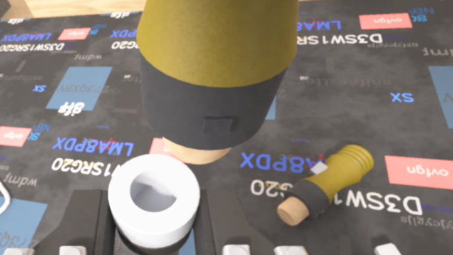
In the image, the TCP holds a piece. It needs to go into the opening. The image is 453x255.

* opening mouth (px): (154, 189)
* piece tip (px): (196, 139)
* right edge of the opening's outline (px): (178, 192)
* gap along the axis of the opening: 30 mm
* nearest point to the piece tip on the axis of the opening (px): (153, 123)
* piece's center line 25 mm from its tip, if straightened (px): (216, 28)
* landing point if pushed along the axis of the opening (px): (185, 203)
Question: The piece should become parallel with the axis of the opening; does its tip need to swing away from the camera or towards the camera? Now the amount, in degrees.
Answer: 0°
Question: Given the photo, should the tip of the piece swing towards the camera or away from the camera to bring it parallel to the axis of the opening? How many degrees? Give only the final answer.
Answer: 0°
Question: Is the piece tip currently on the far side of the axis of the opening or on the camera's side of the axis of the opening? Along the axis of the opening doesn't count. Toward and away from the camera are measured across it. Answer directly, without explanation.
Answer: camera's side
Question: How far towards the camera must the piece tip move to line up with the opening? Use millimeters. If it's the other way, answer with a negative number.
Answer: -4
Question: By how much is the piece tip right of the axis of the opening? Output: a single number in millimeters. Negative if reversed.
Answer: 10
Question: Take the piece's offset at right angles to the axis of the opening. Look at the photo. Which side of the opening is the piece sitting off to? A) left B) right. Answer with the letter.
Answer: B
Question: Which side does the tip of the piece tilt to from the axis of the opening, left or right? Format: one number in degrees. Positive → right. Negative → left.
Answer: 0
